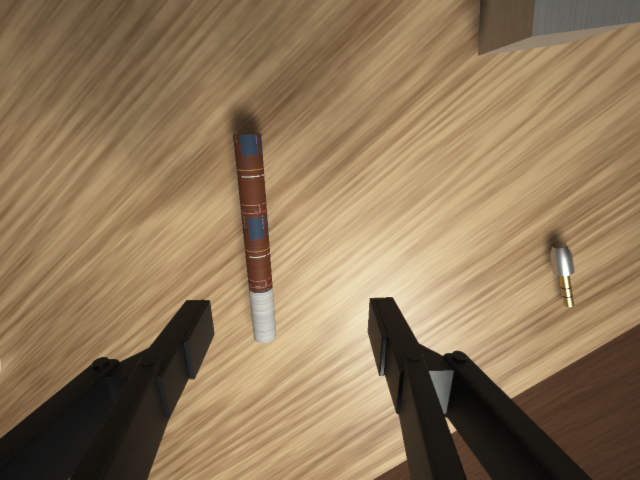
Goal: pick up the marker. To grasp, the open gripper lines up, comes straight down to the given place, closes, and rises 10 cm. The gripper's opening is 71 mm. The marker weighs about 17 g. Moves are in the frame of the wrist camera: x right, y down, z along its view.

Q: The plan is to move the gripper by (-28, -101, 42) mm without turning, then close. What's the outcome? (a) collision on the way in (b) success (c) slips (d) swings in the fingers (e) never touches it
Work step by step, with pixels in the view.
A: Open fingertips: (187, 126) and (309, 126)
Their height above the table: 4 mm
Way in: clear.
The fingers overlap it by 12 mm from their tips.
Width at the pads: 15 mm
Once gripped, the pads press on it head-on.
Weight: about 17 g
Center of mass: (257, 247), 69 mm horizontally from the middle of where it's gripped
The pads can hold that.
Answer: b

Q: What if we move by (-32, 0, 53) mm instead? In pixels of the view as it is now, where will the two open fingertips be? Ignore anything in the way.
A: (189, 297) and (304, 295)

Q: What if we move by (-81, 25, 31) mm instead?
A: (83, 349) and (213, 347)
